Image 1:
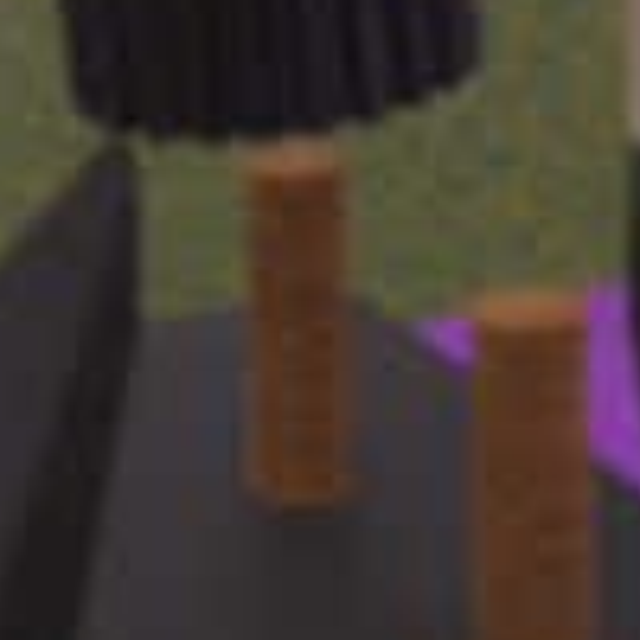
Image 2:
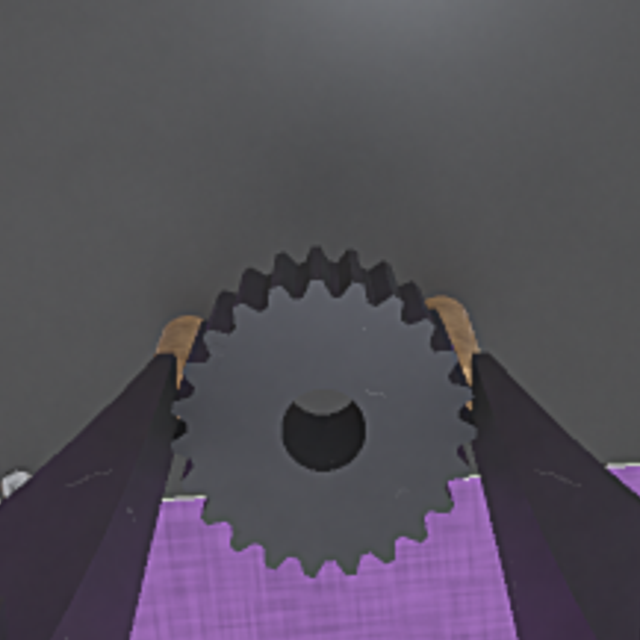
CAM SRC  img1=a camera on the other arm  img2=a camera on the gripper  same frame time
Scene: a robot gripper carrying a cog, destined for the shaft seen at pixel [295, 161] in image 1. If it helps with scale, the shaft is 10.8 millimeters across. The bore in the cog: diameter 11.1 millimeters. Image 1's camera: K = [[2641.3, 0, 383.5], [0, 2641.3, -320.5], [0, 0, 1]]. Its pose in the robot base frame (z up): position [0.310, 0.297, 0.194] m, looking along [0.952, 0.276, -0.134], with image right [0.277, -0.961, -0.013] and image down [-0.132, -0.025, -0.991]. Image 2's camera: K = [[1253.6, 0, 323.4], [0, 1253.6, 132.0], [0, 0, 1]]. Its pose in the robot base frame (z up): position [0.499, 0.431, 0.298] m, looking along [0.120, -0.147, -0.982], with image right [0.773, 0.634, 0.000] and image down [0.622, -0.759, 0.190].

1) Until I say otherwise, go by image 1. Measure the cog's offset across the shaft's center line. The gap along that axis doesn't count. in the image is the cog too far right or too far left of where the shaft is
too far left

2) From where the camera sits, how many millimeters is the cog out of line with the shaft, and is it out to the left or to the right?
2 mm, to the left

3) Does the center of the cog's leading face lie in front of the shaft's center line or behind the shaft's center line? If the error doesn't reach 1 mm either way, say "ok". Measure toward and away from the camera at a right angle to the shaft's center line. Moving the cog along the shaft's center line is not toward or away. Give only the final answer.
In front
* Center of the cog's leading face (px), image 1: (277, 74)

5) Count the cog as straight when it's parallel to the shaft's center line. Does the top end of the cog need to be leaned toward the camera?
No

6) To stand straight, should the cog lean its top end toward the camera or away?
away
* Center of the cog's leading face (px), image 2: (322, 378)
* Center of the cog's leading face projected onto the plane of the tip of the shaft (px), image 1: (281, 241)
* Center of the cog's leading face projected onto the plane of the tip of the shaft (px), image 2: (322, 338)
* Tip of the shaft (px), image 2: (460, 398)
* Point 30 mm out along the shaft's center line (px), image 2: (483, 484)
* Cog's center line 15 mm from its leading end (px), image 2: (323, 409)
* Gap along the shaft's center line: 17 mm

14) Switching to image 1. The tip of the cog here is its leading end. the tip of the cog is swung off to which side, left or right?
right
